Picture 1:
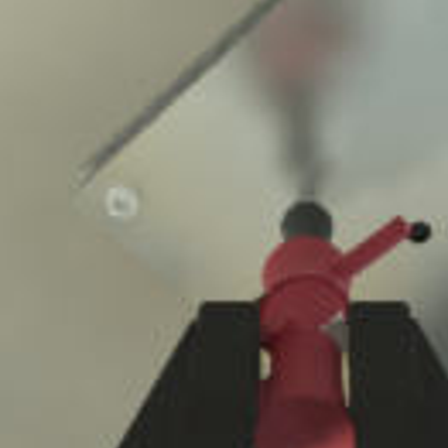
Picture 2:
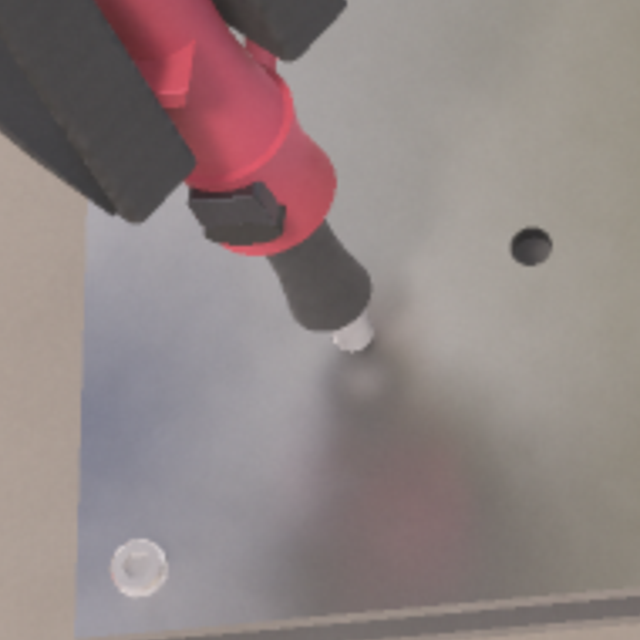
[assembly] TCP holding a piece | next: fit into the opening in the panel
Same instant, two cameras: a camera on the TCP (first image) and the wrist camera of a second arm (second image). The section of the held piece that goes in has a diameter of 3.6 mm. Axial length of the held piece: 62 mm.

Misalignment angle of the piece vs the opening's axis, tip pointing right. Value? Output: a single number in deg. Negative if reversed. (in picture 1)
+1
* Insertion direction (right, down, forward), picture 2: [0.05, 0.48, 0.88]
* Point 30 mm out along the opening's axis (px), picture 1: [445, 358]
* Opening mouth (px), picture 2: [531, 246]
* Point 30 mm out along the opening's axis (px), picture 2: [492, 86]

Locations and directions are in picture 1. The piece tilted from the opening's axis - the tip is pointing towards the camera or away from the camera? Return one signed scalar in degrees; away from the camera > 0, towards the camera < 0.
+9

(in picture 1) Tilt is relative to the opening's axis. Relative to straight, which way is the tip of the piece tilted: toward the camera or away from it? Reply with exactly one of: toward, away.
away
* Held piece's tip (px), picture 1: [307, 207]
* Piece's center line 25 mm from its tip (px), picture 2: [265, 190]
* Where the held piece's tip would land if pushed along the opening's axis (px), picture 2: [358, 343]
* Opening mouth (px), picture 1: [418, 232]

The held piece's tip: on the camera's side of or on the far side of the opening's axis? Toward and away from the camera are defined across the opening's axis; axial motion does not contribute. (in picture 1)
Camera's side

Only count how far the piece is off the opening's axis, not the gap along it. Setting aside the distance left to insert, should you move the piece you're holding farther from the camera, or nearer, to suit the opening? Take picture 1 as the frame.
Farther
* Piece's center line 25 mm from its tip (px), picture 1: [306, 280]
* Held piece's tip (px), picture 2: [354, 333]
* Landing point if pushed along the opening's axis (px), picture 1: [306, 199]
